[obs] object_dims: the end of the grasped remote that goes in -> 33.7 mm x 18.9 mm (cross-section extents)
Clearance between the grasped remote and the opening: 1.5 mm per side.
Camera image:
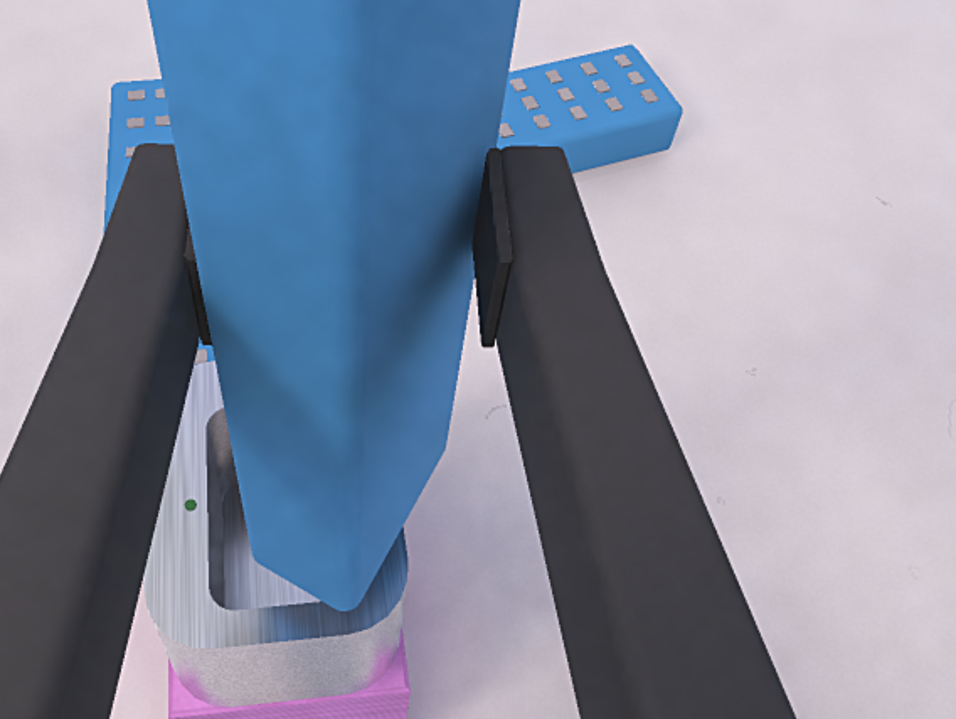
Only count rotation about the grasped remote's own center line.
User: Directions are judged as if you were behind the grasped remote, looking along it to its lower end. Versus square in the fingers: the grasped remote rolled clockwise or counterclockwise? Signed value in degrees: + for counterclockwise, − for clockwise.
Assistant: -29
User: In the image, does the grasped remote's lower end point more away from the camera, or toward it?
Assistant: Away
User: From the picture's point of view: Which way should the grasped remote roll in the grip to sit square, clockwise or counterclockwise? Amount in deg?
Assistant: 29° counterclockwise
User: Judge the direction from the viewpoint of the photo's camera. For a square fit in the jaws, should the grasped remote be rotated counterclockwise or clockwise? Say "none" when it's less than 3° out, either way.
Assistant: Counterclockwise
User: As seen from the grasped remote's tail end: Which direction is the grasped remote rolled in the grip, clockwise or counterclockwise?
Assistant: Clockwise
